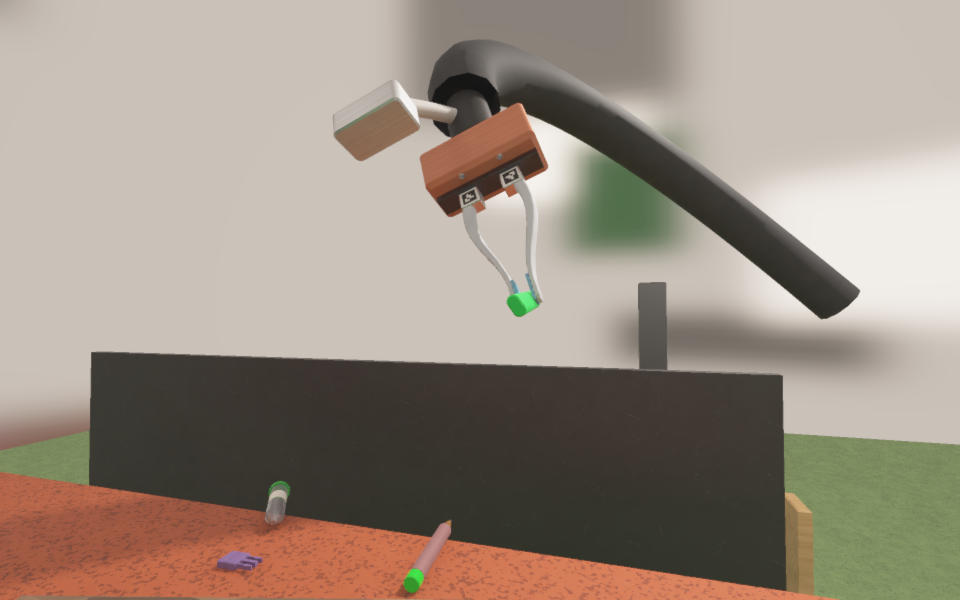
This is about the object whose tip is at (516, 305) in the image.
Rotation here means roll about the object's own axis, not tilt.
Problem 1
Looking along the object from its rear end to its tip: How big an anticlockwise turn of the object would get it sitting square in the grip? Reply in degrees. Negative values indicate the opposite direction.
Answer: 12.1
